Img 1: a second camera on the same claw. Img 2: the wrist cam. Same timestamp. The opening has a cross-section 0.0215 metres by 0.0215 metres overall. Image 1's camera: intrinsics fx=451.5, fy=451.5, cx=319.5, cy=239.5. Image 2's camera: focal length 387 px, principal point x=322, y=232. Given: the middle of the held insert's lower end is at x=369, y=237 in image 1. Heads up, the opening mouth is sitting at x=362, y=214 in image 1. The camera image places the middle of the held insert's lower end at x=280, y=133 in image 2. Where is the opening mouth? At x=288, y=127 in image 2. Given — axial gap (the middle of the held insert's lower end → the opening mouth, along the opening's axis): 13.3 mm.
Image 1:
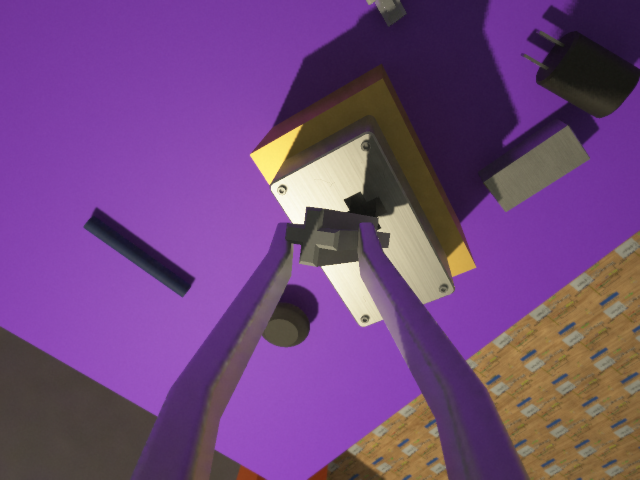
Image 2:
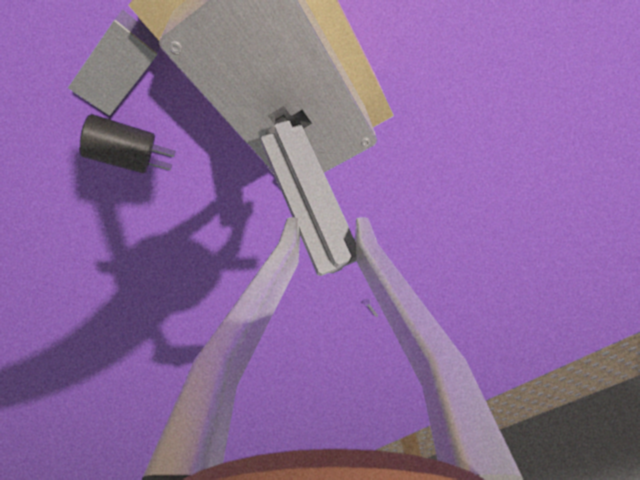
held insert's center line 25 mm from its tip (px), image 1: x=351, y=237
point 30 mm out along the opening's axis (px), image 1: x=360, y=244
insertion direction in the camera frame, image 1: [0.11, -0.47, 0.88]
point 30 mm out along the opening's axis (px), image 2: x=292, y=165
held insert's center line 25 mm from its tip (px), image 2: x=301, y=181
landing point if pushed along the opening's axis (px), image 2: x=279, y=117
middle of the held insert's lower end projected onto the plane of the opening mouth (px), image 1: x=370, y=224
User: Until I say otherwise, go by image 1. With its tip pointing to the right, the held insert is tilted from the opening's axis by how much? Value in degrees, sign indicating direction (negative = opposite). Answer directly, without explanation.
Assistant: 17.4
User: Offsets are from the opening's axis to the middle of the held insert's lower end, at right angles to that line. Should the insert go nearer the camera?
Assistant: Yes
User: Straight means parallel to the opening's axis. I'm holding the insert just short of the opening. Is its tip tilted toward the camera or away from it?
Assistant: Away from the camera.
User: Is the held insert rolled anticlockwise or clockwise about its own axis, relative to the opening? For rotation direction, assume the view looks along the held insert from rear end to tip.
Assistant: clockwise
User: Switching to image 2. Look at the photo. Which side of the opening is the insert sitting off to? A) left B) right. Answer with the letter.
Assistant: A
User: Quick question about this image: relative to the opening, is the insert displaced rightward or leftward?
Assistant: It's displaced leftward.
